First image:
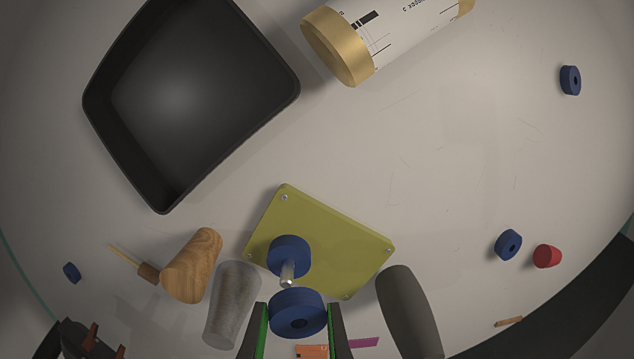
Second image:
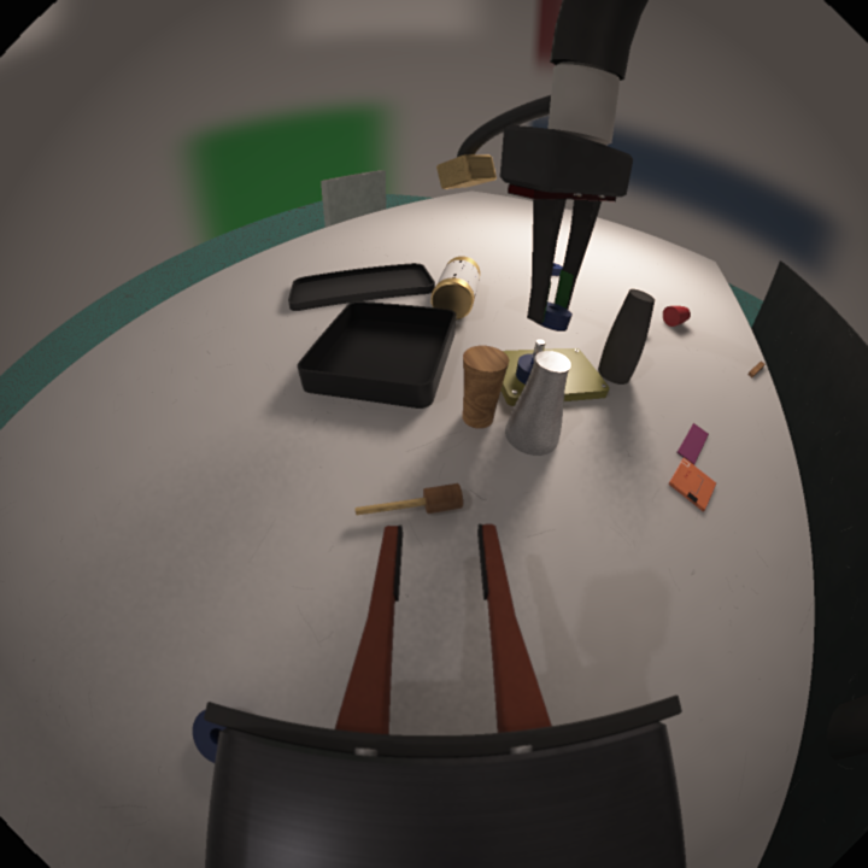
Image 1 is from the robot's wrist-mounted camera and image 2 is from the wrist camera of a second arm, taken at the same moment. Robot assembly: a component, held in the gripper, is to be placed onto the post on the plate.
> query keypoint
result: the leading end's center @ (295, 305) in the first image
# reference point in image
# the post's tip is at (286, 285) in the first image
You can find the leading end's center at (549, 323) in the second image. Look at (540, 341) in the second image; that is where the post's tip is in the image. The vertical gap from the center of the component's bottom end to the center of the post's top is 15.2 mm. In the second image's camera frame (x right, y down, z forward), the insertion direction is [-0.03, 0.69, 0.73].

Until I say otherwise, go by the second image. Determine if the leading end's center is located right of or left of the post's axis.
right
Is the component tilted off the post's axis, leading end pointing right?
no
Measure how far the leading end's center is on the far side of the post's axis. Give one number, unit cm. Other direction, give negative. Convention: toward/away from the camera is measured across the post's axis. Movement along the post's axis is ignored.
0.53
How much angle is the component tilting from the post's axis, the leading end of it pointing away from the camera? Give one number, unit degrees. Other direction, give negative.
-9
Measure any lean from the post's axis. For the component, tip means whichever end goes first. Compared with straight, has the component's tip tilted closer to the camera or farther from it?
Closer to the camera.
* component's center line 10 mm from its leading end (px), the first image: (298, 319)
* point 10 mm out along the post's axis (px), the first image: (284, 297)
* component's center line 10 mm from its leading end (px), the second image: (552, 311)
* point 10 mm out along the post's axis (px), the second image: (543, 331)
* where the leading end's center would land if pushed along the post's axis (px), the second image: (545, 339)
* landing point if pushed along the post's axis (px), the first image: (296, 286)
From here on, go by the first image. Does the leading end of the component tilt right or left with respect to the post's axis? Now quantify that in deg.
11 degrees left
